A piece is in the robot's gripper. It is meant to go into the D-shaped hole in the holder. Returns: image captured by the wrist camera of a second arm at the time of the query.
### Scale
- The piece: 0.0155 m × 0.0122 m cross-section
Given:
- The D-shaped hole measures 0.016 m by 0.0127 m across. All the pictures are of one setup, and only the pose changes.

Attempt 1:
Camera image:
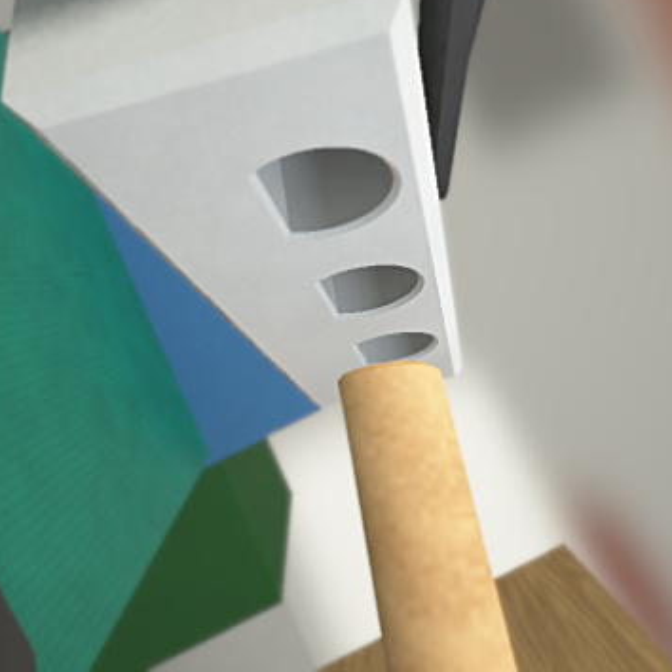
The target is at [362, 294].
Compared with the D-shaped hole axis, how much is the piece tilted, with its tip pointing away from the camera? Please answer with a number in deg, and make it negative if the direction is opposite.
0
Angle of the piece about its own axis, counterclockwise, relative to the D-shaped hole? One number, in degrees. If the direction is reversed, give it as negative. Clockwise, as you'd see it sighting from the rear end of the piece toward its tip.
0
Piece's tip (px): [379, 380]

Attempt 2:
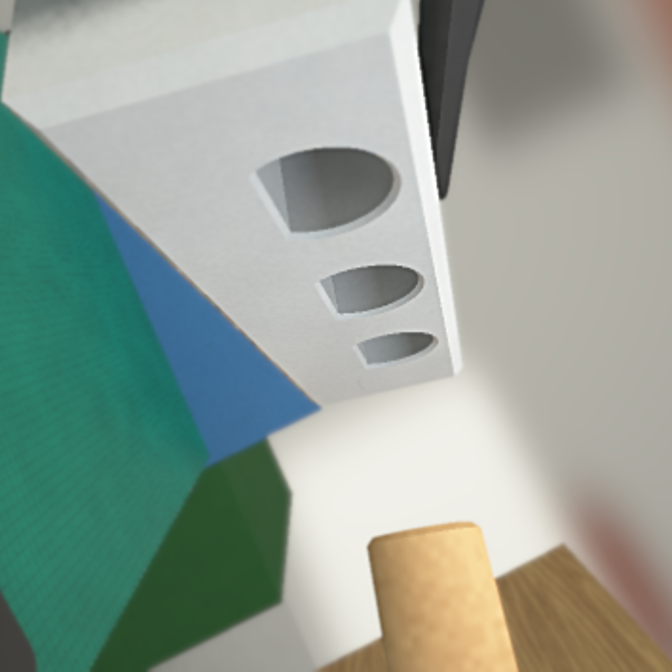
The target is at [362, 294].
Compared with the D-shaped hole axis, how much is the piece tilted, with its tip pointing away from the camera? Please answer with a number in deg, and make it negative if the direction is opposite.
0
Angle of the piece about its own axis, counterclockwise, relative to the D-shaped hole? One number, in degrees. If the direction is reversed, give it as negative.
0
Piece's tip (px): [411, 533]

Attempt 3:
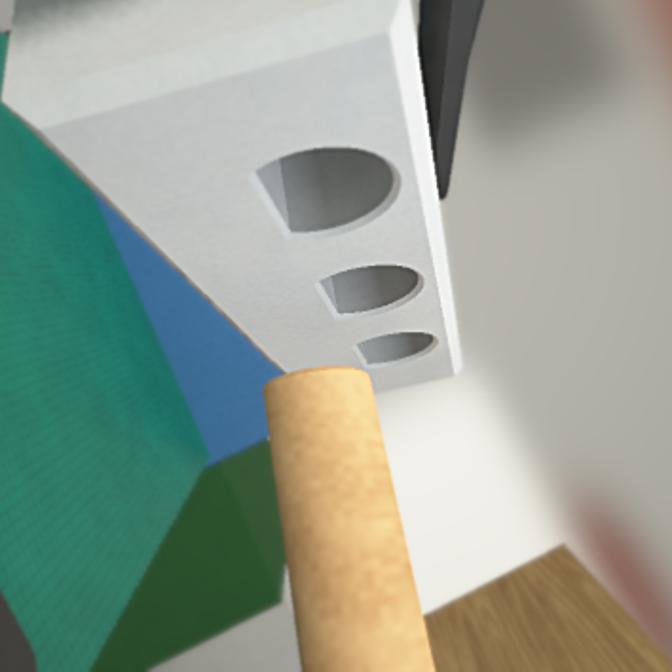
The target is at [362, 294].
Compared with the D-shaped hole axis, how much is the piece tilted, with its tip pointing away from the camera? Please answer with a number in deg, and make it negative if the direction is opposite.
-1
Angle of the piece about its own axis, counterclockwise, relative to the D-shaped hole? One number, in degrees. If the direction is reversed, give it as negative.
+3
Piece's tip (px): [310, 383]

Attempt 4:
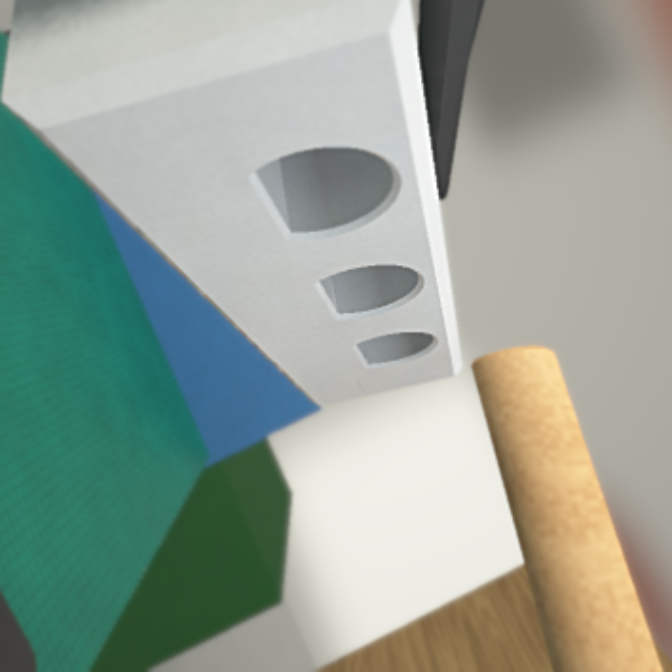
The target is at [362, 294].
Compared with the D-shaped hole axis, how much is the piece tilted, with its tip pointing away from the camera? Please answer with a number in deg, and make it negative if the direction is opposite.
0
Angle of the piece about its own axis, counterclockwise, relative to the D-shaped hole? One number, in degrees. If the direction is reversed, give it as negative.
+13
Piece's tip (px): [505, 361]

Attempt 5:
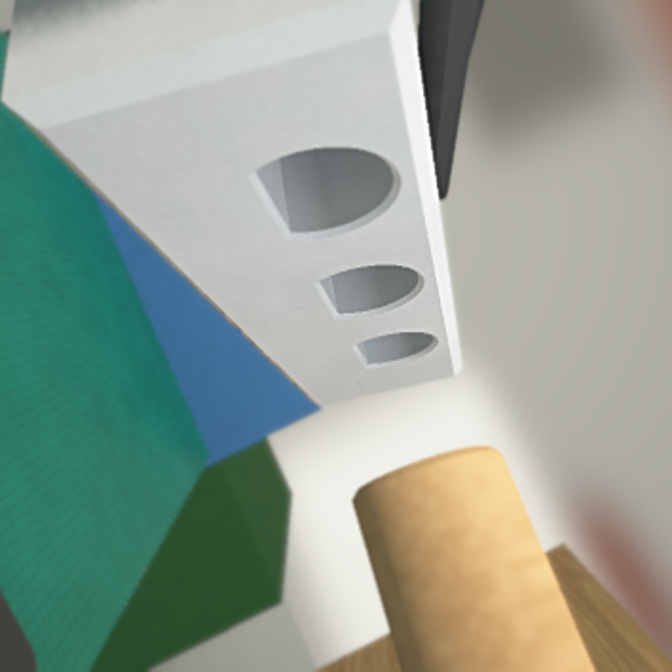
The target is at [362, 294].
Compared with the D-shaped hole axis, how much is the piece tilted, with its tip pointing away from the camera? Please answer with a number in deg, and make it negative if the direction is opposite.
+1
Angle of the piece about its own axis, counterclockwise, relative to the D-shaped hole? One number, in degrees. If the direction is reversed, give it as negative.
+23
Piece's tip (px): [421, 472]

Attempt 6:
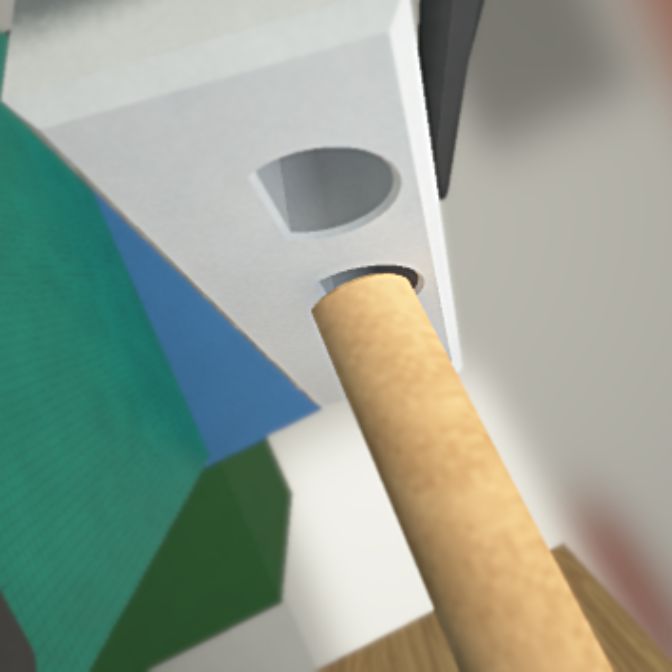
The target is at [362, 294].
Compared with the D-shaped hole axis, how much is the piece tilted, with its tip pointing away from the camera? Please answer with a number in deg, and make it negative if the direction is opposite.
+3
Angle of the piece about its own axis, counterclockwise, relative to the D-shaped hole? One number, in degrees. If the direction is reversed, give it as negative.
+10
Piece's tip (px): [355, 304]

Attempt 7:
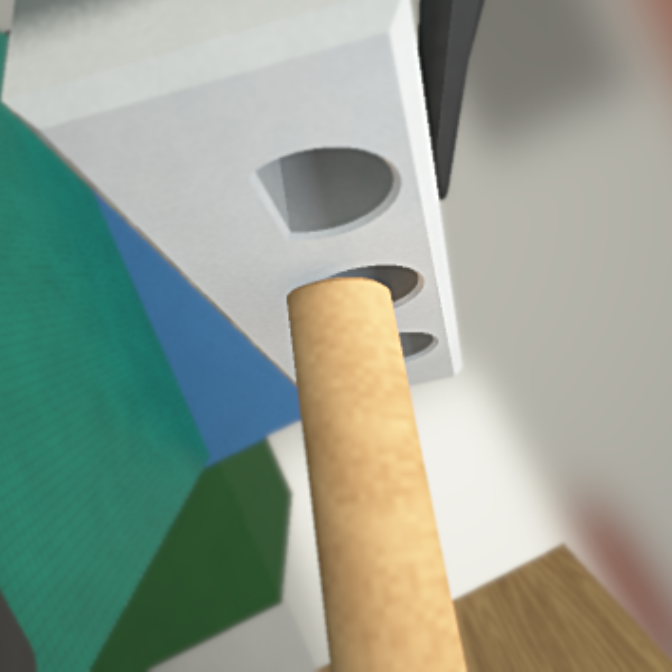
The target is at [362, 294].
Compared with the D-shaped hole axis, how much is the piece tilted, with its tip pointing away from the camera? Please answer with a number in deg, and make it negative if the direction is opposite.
-2
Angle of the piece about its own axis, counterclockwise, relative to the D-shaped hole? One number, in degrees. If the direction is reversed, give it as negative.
+4
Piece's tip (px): [332, 298]

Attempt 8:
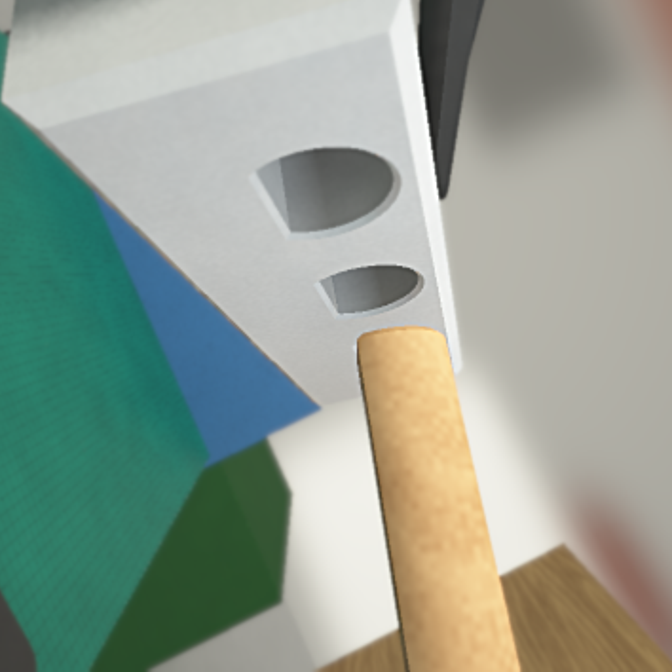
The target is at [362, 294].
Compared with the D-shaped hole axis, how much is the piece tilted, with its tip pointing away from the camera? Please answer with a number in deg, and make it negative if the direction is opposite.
-2
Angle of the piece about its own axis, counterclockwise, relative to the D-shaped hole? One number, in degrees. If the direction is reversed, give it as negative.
-10
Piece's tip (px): [388, 343]
